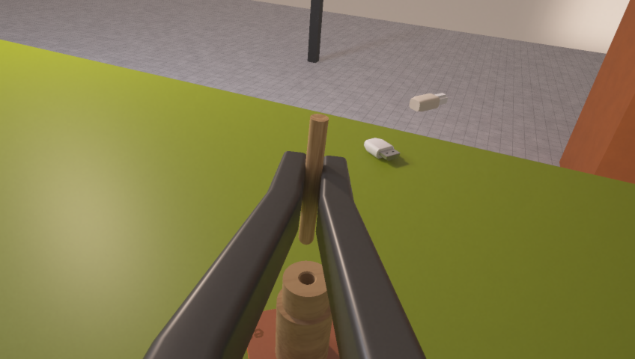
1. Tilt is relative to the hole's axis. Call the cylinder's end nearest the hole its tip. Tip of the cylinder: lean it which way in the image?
Right
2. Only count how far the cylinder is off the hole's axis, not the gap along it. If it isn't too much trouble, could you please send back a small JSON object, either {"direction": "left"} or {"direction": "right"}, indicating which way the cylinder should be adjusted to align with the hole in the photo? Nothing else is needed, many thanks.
{"direction": "right"}
